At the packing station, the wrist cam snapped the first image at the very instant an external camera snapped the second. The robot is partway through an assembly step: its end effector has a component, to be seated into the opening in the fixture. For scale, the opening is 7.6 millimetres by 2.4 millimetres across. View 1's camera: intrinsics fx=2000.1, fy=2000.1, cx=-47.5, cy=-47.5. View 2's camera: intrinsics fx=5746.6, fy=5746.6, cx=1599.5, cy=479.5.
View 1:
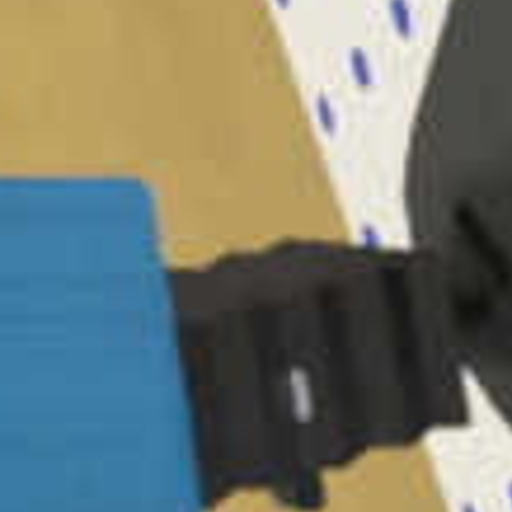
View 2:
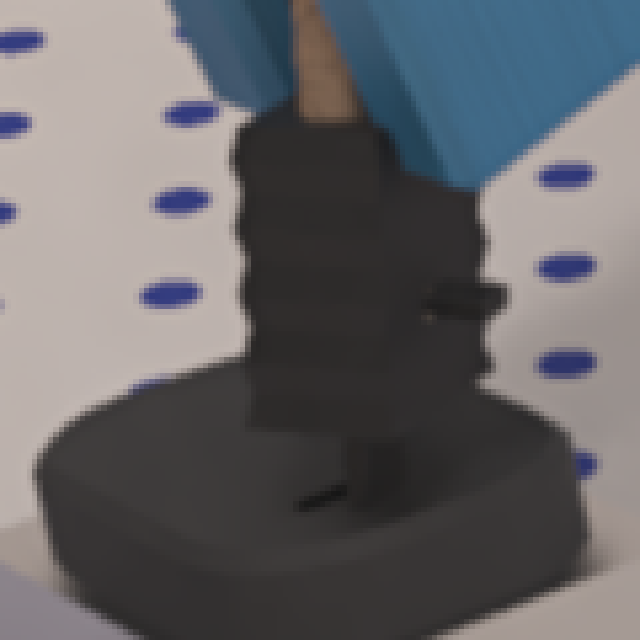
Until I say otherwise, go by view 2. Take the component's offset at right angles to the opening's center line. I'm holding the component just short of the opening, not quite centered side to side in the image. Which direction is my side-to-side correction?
Leftward.

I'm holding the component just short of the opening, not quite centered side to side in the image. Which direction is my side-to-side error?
Rightward.

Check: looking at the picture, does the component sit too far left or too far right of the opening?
Too far right

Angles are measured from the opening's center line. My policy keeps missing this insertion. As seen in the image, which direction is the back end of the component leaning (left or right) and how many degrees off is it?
Right, 9 degrees

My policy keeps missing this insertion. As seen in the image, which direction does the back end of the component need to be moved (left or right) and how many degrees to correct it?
Left, 9 degrees

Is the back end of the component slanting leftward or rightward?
It slants rightward.

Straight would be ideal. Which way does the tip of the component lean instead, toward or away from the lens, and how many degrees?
Toward the lens, 3°

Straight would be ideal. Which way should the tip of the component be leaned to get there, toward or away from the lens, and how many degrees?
Away from the lens, 3°

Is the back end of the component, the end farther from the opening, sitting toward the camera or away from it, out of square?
Away from it

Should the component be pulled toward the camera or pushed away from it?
pushed

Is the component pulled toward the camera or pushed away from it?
pulled
